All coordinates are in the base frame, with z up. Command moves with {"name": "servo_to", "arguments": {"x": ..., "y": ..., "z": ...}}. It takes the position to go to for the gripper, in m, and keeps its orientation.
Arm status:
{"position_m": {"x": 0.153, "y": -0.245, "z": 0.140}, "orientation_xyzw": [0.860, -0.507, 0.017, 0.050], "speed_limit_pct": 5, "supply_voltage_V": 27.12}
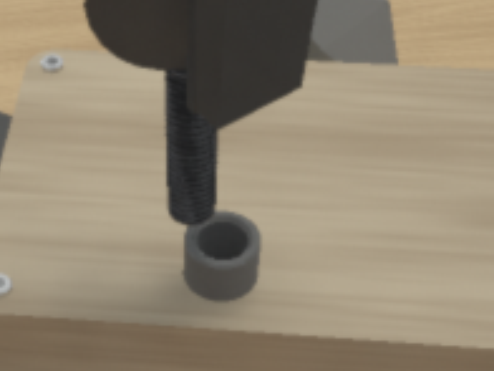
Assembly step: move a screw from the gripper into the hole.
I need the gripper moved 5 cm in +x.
{"name": "servo_to", "arguments": {"x": 0.203, "y": -0.245, "z": 0.140}}
